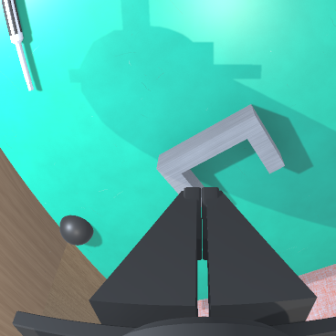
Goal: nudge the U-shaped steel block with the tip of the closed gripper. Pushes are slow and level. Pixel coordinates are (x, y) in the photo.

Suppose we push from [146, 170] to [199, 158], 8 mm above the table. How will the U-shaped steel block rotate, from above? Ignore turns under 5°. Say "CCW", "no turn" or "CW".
no turn
